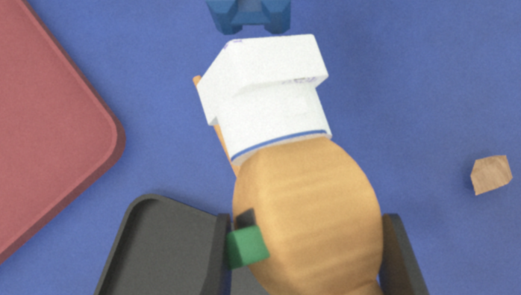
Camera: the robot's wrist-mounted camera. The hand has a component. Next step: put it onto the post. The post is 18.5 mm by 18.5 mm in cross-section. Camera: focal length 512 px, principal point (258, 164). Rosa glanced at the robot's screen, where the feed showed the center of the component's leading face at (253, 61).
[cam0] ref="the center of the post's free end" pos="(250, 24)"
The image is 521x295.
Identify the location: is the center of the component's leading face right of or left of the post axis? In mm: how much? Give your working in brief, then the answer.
Leading end at (253, 61), post at (250, 24)
Gap along the axis ≈ 7.3 mm
Pushed straight on, it lands at (253, 31)
Its miss has a component of 2.4 px right
Scale that way ≈ 4.21 px/mm
Offset = 2.4 / 4.21 = 0.6 mm
So: right, 0.6 mm
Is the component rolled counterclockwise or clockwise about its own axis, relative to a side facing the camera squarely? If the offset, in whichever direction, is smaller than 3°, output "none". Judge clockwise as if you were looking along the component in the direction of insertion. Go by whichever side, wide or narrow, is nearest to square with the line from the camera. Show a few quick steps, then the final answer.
Across its leading end, its midline runs from (210, 65) to (292, 57)
Square to the camera, that would run from (208, 76) to (298, 45)
So it's rolled about 33° clockwise
So: clockwise
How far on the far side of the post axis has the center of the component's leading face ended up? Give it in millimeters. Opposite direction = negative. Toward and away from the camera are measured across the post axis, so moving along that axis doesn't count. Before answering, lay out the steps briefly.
Leading end at (253, 61), post at (250, 24)
Gap along the axis ≈ 7.3 mm
Pushed straight on, it lands at (253, 31)
Its miss has a component of 7.2 px away from the camera
Scale that way ≈ 1.45 px/mm
Offset = 7.2 / 1.45 = 5.0 mm
So: 5.0
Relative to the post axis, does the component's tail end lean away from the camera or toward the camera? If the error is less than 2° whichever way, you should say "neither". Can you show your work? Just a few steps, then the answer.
If it were straight, the component would be seen about 74° from end-on
It's seen about 68° from end-on
Its tail end leans 74 - 68 = 6° toward the camera, so its leading end points away from the camera
So: toward
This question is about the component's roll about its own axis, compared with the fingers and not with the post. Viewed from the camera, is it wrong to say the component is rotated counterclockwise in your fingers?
Yes
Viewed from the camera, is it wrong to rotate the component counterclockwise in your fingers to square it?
No
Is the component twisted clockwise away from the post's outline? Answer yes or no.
Yes
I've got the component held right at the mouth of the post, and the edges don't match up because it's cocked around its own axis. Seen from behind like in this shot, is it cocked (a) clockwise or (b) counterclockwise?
a
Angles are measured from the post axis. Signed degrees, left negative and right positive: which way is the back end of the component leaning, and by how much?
+18°
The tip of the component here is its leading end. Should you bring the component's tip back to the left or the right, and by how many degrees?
The right, 18°
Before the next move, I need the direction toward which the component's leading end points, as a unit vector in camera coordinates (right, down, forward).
[-0.30, -0.93, 0.19]
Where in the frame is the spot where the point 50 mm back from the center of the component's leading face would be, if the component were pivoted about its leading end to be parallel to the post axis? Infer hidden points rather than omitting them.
(252, 271)
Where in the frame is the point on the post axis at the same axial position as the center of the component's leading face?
(250, 55)
